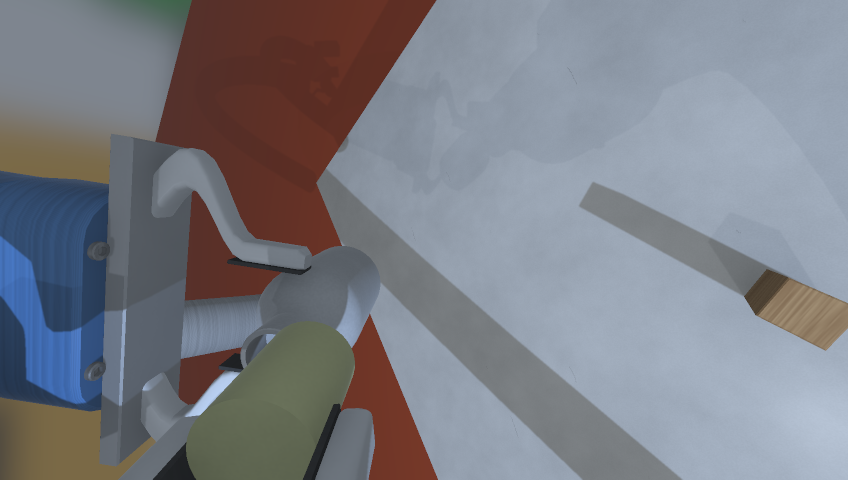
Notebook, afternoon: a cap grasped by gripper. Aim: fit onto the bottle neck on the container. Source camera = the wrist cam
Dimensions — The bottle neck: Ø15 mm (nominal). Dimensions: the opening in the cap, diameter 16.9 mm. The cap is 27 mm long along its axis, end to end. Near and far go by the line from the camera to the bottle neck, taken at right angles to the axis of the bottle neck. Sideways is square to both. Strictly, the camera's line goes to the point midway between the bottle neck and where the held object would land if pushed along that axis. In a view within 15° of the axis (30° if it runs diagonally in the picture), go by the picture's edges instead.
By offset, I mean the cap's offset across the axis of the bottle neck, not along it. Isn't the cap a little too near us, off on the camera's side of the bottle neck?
Yes
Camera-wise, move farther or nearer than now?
Farther
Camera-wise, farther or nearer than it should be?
Nearer
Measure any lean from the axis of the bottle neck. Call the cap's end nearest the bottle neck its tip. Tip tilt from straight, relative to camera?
3° toward the camera.
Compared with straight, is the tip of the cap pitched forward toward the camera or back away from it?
The tip is pitched forward toward the camera.
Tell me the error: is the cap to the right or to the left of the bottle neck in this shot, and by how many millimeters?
To the right, 8.0 millimeters
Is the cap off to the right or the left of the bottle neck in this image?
The right
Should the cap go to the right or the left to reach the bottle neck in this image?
The left
